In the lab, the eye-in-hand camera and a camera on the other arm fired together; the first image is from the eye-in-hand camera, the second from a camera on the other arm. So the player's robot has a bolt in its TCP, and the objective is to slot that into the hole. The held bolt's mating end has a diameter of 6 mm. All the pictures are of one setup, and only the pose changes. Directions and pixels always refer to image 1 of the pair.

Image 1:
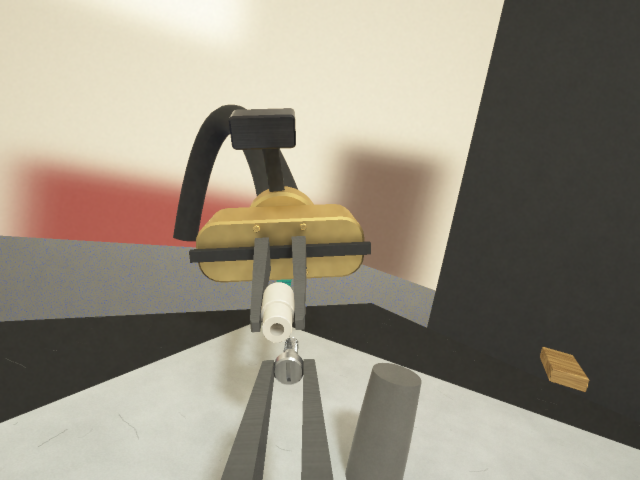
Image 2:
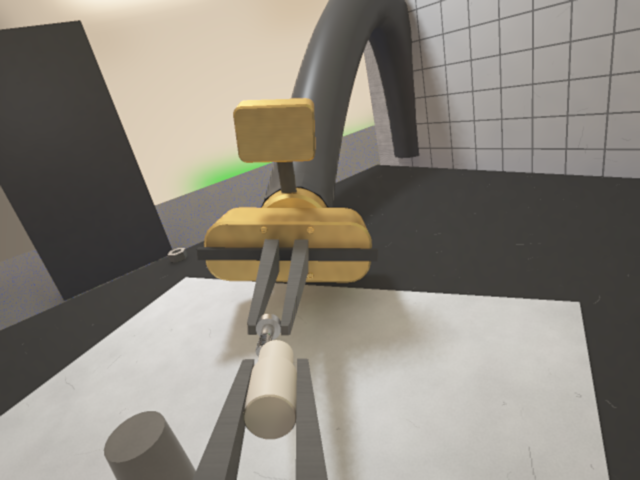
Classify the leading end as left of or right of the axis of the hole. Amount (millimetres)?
6.5 mm right
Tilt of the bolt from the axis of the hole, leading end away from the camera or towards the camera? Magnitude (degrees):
3° away
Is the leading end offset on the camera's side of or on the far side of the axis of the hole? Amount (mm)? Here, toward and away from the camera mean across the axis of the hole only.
2.6 mm to the far side
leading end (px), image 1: (291, 343)

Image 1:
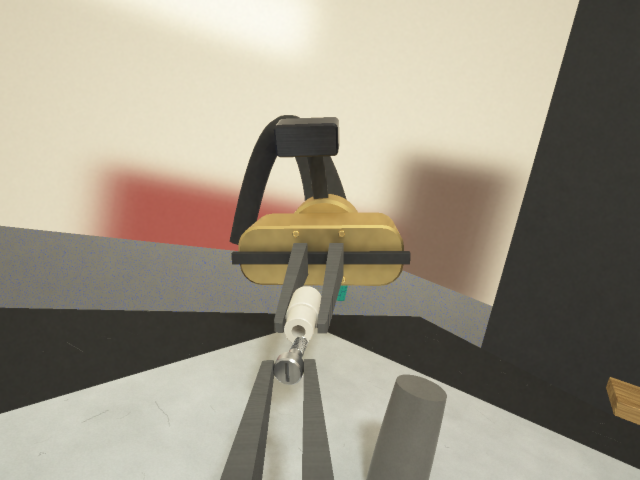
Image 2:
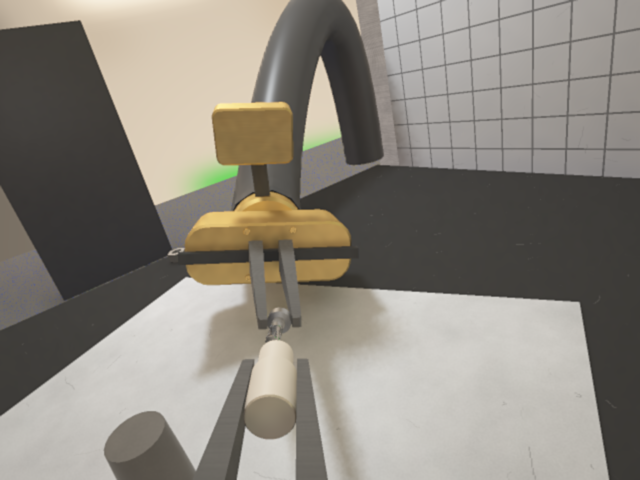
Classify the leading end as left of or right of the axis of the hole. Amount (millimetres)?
2.3 mm right
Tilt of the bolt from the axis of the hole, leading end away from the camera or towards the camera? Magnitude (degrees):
2° towards
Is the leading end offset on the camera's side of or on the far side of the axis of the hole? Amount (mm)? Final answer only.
0.8 mm to the camera's side
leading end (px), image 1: (301, 342)

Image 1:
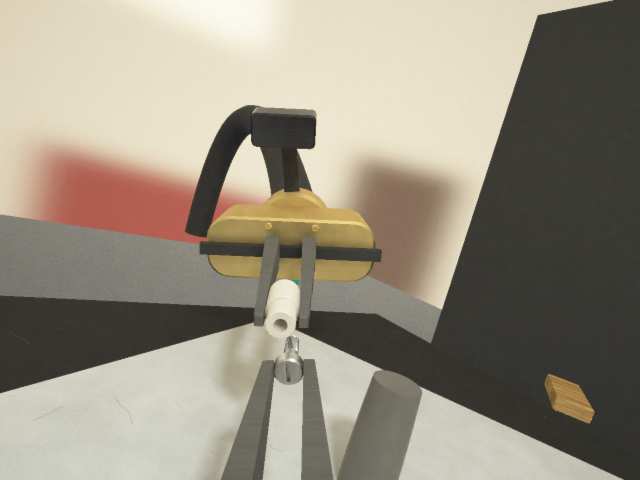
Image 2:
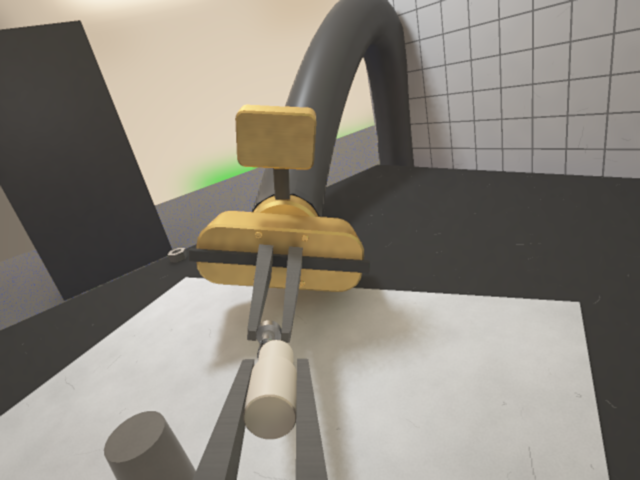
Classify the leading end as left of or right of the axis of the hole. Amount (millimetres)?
5.9 mm right
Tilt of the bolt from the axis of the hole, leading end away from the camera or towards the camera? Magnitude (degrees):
1° towards
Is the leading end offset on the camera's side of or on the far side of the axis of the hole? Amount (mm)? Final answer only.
3.9 mm to the far side
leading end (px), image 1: (292, 341)

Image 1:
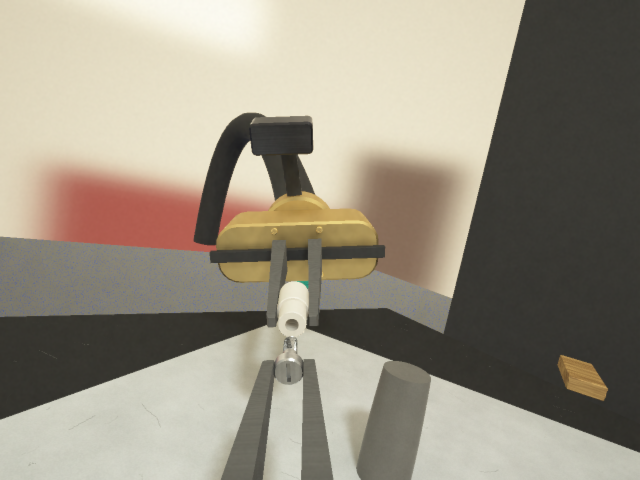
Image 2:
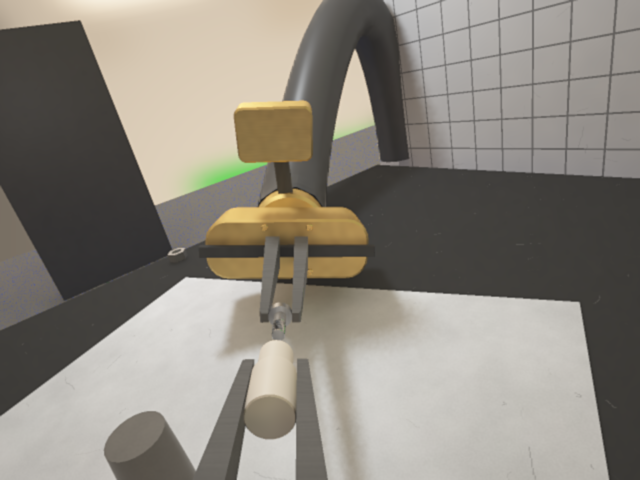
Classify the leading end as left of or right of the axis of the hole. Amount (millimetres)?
0.1 mm right
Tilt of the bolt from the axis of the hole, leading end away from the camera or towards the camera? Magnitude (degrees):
0°
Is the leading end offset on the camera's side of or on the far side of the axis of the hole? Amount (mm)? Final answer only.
0.1 mm to the camera's side
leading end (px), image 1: (290, 341)
